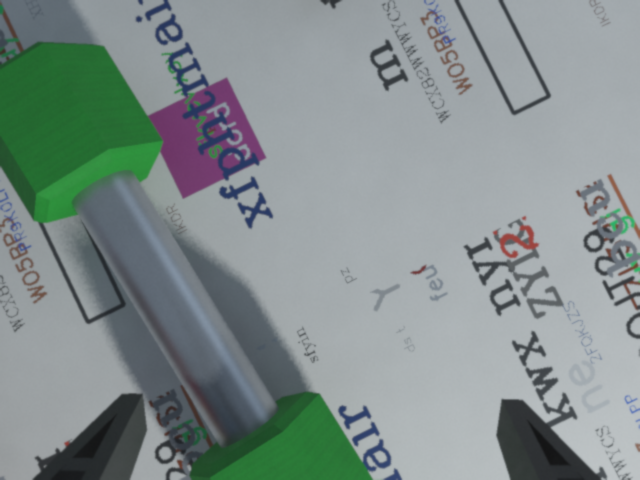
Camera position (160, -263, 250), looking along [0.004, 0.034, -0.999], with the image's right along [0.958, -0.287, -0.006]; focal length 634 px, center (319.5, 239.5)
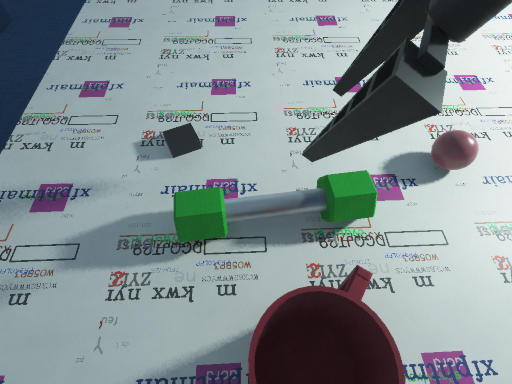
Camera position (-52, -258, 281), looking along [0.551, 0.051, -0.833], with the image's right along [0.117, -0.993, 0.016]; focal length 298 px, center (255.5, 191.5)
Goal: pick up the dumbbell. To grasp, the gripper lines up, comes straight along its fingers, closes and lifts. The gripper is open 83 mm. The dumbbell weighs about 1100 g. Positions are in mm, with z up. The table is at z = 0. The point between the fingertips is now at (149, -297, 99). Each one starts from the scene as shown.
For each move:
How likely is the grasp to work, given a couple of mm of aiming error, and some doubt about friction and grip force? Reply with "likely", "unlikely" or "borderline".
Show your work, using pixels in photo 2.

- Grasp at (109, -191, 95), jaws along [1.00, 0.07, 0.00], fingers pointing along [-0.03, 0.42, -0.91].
Open fingertips: (185, 187) and (201, 112)
Their height above the table: 95 mm
Way in: clear.
Between the pads: nothing. They close 50 mm short of it.
Answer: unlikely

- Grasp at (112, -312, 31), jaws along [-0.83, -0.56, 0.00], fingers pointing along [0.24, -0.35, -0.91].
Open fingertips: (302, 171) and (350, 235)
Their height above the table: 31 mm
Way in: clear.
The fingers overlap it by 11 mm from their tips.
They meet a corner or a slope.
That's too steep for friction to hold.
Answer: unlikely
